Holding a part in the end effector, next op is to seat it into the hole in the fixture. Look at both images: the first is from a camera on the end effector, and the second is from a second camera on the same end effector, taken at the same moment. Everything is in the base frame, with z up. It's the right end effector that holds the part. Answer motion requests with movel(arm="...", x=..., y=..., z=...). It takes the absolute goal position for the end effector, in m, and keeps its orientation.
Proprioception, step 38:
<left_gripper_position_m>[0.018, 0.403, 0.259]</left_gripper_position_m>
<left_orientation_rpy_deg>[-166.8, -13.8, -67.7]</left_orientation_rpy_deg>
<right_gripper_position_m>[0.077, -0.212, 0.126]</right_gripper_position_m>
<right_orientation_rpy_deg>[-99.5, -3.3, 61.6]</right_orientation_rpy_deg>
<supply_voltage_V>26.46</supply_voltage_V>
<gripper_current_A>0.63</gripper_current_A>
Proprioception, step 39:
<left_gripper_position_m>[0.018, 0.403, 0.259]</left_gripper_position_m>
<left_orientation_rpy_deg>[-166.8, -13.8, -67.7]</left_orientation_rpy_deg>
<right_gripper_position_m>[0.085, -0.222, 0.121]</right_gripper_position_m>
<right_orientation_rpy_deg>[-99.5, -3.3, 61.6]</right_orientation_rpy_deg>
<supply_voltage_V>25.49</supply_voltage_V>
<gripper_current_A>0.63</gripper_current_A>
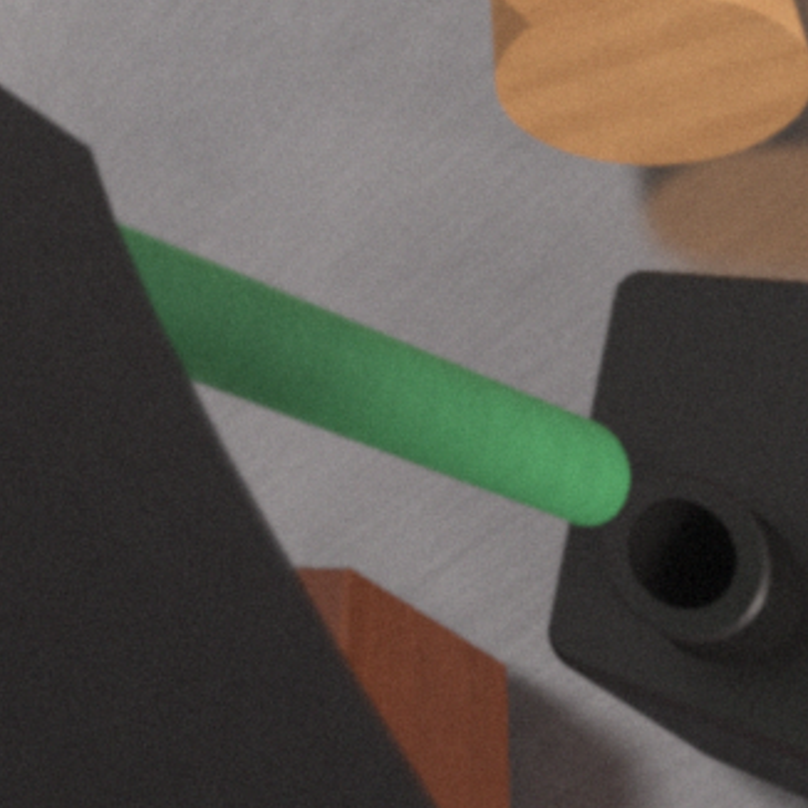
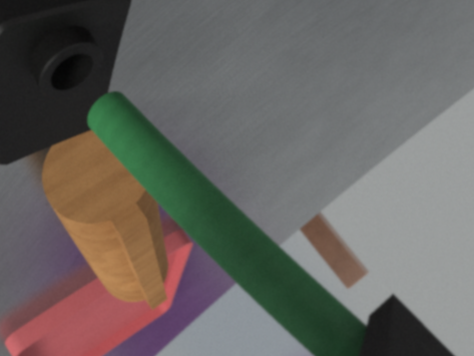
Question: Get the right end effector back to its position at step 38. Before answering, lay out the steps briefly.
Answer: Now at [0.085, -0.222, 0.121]
Move by [-0.008, 0.010, 0.005]
x: 0.085 - 0.008 = 0.077
y: -0.222 + 0.010 = -0.212
z: 0.121 + 0.005 = 0.126
=> movel(arm="right", x=0.077, y=-0.212, z=0.126)
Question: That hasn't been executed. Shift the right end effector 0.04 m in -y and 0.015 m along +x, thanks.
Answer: movel(arm="right", x=0.100, y=-0.262, z=0.121)
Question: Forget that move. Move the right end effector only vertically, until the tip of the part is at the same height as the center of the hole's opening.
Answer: movel(arm="right", x=0.085, y=-0.222, z=0.109)
